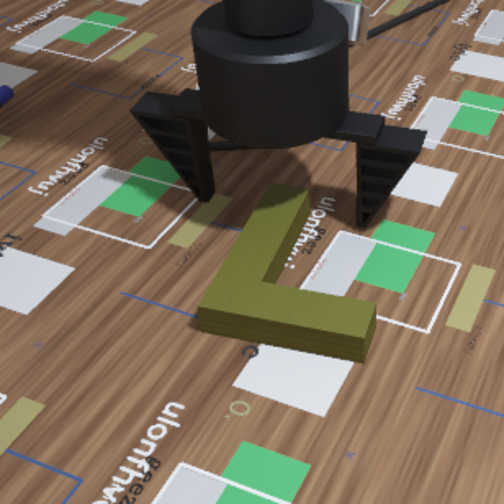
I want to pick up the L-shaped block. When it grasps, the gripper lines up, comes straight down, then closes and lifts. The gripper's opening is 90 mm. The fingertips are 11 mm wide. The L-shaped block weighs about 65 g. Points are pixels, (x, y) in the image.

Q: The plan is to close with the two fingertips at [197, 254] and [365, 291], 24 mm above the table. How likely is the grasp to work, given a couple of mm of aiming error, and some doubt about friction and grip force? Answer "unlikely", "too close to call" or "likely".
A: unlikely
